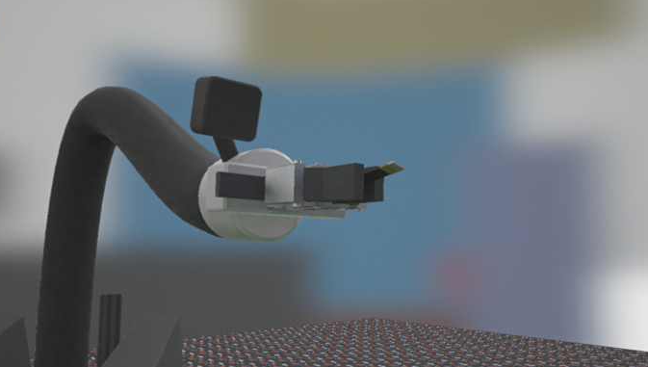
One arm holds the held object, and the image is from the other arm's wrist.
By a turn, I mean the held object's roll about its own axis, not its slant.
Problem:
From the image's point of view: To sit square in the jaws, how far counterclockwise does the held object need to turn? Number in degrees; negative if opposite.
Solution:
19
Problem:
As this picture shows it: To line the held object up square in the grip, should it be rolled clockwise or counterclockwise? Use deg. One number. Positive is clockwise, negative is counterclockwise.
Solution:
-19
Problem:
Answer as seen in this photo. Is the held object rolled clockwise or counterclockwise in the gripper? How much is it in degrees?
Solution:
19° clockwise
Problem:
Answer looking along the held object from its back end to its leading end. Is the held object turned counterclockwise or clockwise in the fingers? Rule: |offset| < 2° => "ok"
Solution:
Counterclockwise
